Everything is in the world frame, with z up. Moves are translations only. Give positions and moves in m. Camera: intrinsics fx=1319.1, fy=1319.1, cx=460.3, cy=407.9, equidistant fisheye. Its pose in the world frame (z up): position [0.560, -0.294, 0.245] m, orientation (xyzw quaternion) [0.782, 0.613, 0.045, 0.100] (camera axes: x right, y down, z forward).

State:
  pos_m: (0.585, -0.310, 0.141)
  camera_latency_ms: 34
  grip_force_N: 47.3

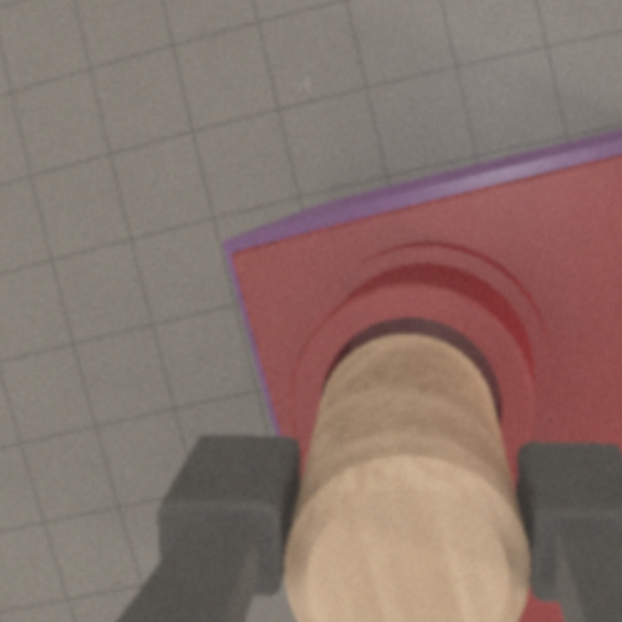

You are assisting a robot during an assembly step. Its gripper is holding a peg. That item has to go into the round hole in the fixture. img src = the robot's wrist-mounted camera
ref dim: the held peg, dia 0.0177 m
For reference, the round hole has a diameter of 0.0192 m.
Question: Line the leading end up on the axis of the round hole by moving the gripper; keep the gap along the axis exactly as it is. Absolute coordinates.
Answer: (0.585, -0.310, 0.141)
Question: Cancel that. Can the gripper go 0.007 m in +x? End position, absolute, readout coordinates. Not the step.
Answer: (0.592, -0.310, 0.141)
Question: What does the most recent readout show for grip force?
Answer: 47.3 N
